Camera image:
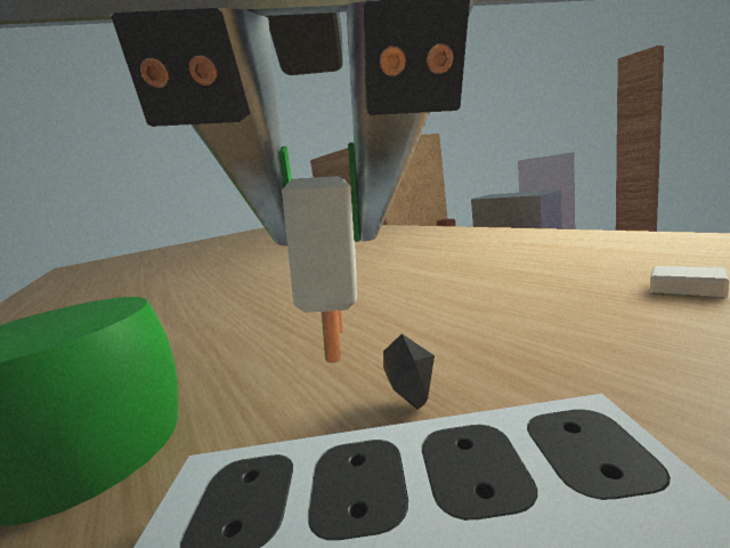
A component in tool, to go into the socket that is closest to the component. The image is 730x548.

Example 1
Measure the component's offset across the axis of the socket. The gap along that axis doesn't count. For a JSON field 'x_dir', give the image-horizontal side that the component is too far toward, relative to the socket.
right
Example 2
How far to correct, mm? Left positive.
0.8 mm
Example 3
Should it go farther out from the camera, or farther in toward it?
Farther in toward the camera, 4.4 mm.
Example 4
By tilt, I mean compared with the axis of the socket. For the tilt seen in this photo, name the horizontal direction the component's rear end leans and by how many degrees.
Right, 5°
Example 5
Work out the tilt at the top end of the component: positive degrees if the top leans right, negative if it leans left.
+5°
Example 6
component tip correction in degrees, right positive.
5
